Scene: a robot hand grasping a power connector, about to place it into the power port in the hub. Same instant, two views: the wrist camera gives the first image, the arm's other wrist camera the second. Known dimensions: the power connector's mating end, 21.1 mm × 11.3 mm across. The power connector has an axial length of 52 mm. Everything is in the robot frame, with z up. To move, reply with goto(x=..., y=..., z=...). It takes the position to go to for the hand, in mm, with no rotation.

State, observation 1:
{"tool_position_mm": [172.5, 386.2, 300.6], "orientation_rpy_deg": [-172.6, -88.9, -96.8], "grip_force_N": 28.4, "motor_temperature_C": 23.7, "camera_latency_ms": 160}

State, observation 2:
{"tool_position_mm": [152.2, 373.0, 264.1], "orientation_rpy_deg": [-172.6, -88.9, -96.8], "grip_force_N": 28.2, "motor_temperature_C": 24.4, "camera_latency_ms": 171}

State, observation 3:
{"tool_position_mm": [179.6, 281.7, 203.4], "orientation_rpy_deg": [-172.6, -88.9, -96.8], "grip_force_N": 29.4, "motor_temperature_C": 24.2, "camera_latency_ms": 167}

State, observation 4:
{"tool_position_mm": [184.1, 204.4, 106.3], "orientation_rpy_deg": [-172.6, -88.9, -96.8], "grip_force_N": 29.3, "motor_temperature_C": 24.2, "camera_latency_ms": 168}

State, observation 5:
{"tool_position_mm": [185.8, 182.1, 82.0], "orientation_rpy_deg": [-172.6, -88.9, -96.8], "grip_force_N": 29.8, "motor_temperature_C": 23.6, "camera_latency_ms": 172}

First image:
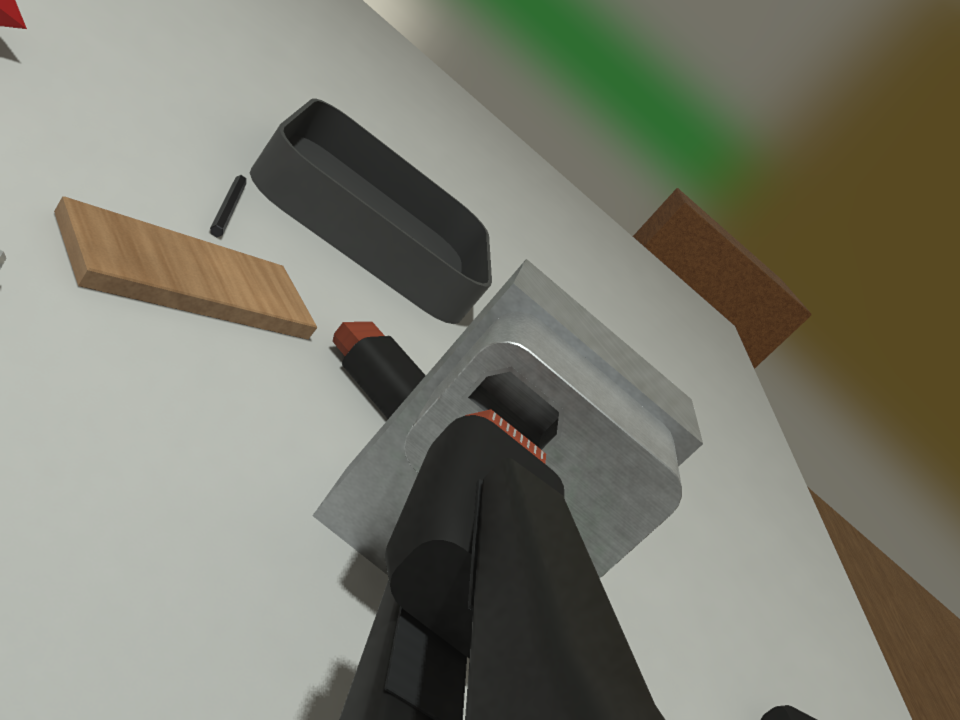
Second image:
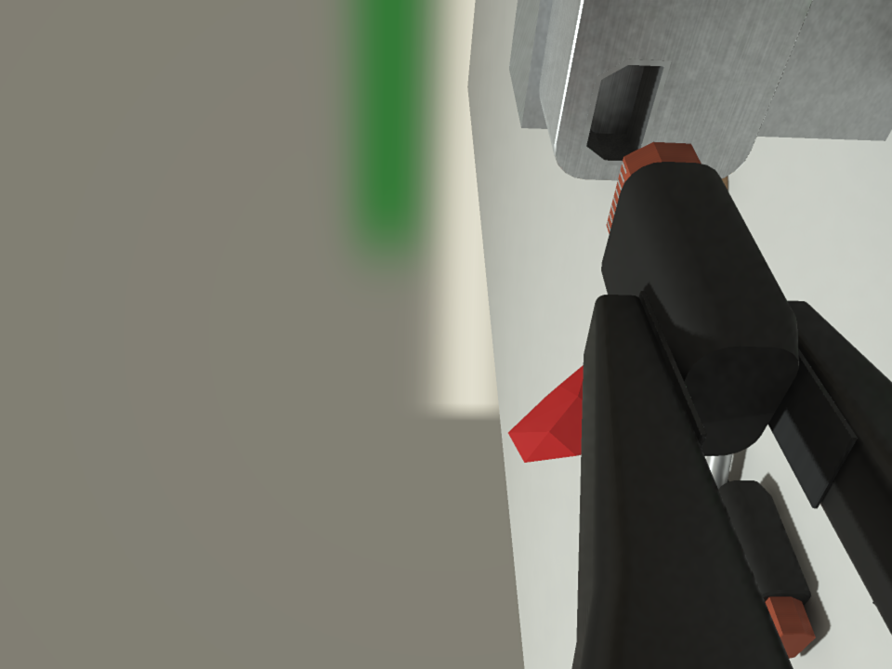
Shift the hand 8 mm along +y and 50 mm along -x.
goto(x=135.8, y=190.1, z=82.0)
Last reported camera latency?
172 ms
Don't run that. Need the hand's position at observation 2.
[152.2, 373.0, 264.1]
